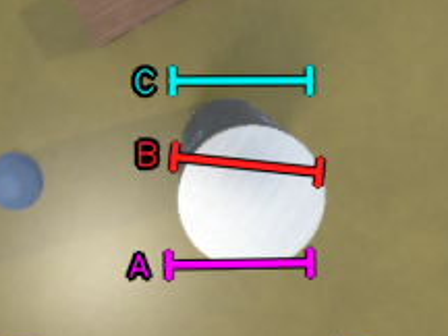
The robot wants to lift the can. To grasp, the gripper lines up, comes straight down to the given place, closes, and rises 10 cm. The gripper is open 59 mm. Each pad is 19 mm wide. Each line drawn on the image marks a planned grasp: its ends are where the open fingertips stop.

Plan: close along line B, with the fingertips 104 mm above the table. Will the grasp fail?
No.
